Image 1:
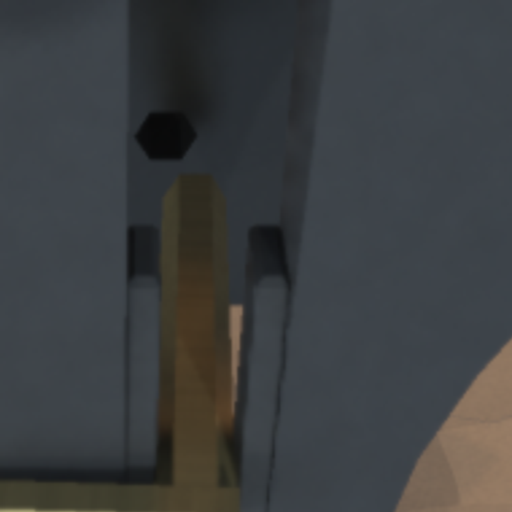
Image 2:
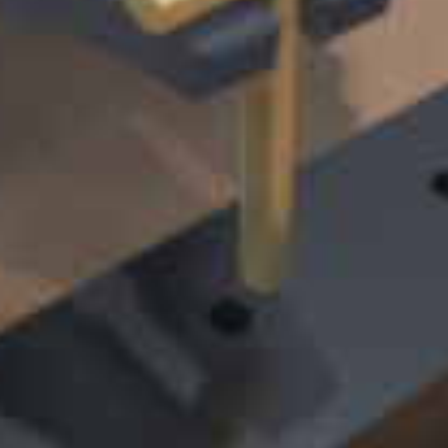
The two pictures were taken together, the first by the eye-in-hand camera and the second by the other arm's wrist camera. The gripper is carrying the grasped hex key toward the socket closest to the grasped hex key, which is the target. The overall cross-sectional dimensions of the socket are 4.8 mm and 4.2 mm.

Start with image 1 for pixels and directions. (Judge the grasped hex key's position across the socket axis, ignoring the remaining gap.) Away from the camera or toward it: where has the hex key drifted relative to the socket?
Away from it
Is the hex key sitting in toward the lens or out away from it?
out
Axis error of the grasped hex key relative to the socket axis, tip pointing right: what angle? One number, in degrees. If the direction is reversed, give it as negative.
2
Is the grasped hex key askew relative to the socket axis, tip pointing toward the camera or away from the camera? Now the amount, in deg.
away, 5°
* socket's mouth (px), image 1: [165, 136]
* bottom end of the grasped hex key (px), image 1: [194, 196]
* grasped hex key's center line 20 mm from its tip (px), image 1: [194, 355]
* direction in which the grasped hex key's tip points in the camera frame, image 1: [0.05, -0.60, 0.80]
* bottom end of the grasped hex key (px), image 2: [263, 276]
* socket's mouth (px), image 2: [229, 317]
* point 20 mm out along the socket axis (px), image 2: [251, 159]
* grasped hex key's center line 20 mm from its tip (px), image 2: [267, 104]
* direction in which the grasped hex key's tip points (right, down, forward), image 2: [0.05, 0.81, 0.58]
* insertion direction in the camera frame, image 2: [-0.03, 0.79, 0.61]
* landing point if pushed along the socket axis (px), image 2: [256, 319]
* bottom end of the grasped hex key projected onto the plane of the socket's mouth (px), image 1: [191, 154]
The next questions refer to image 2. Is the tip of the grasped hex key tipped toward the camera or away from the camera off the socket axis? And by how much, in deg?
toward, 1°
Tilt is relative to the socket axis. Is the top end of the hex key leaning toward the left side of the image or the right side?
Left side
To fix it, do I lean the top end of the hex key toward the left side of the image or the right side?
Right side
